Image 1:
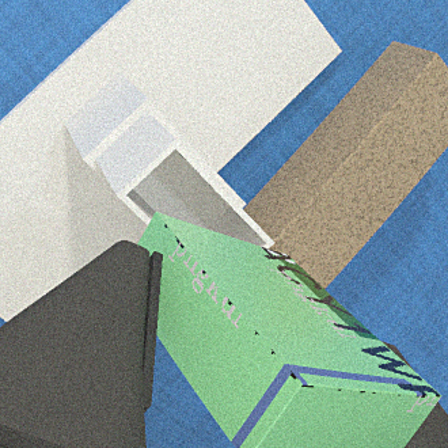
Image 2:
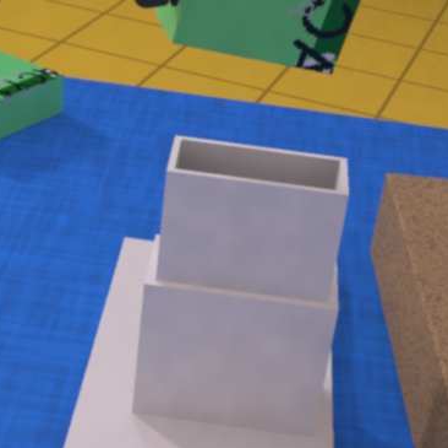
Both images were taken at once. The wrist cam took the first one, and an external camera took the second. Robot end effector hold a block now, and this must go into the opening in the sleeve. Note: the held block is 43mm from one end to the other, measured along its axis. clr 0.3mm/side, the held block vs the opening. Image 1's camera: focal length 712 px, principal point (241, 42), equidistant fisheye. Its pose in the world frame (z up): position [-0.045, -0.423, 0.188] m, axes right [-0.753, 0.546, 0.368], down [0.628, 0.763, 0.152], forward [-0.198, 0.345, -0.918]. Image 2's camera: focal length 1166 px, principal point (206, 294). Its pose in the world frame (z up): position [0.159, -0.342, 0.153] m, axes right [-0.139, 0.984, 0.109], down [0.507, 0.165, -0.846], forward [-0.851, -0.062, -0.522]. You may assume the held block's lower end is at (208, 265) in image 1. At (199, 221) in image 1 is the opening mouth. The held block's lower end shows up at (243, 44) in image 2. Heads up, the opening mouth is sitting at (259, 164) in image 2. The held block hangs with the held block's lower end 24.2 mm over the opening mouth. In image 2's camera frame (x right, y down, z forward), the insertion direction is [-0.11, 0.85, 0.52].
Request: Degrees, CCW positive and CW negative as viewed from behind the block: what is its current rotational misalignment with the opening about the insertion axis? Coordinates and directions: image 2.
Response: 20°

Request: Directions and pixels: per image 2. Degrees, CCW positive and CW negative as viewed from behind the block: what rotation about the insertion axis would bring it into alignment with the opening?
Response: -20°

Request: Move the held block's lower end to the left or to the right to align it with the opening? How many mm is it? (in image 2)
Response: right, 5.9 mm

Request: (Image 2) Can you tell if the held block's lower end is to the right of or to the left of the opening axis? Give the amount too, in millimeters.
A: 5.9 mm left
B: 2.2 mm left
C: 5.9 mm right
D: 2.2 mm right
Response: A

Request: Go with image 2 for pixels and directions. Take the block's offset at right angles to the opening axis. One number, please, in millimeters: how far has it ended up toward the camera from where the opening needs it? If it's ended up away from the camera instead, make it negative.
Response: +3.5 mm

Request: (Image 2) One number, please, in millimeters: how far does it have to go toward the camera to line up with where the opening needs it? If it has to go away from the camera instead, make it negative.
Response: -3.5 mm

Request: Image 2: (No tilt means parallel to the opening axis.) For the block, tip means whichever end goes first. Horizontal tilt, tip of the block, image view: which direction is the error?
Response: Left
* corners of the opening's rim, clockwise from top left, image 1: (126, 195), (175, 148), (266, 243), (221, 286)
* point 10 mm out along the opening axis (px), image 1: (216, 240)
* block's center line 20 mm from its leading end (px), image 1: (267, 333)
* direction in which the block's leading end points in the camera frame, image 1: [-0.48, -0.28, 0.83]
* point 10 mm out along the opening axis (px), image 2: (266, 115)
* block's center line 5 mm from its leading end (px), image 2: (252, 18)
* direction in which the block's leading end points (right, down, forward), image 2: [-0.30, 0.81, 0.51]
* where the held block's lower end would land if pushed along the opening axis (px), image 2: (227, 167)
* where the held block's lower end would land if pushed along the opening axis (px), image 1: (169, 214)

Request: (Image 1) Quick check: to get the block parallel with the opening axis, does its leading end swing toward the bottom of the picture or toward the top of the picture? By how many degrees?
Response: down, 8 degrees

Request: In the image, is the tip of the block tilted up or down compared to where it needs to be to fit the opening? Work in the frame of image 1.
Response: up
